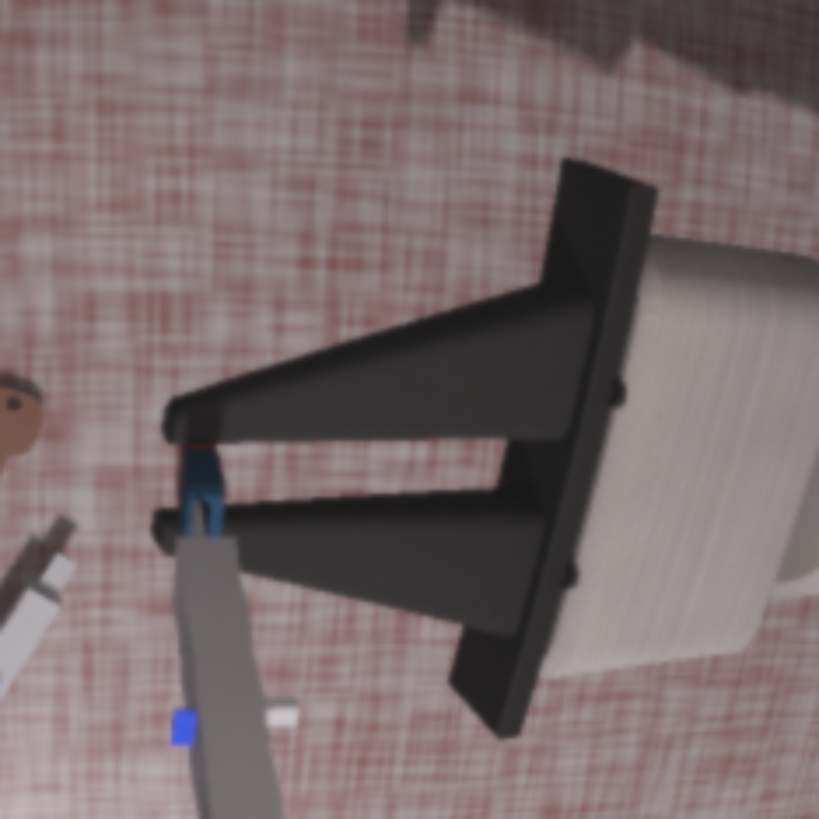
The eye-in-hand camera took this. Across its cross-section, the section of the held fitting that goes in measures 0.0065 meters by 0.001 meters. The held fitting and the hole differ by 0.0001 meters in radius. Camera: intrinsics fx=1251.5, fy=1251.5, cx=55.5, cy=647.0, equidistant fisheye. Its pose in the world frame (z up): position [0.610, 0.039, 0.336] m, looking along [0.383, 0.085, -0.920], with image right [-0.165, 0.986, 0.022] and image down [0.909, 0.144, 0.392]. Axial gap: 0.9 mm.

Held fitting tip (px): (195, 517)
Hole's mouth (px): (204, 522)
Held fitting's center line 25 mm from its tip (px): (212, 634)
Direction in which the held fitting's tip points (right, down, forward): [0.00, -0.66, 0.75]
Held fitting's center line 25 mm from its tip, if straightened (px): (208, 608)
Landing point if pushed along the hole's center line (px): (195, 514)
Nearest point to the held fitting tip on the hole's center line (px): (204, 524)
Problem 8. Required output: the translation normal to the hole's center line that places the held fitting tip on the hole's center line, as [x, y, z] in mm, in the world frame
[0.9, 1.5, -0.1]
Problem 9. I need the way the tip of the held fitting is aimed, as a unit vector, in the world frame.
[-0.31, -0.03, -0.95]
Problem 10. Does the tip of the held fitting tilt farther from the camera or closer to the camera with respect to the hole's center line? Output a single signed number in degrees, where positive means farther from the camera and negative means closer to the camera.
-9
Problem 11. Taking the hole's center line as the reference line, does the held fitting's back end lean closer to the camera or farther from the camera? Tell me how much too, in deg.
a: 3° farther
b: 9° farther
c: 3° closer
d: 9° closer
b
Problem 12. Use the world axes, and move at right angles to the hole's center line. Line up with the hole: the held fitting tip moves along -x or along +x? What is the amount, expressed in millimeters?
0.9 mm +x
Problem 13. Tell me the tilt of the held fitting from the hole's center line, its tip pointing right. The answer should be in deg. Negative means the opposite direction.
0
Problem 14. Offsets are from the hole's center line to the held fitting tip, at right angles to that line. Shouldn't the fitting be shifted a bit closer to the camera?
No
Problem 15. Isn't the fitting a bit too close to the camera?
Yes
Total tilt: 9°
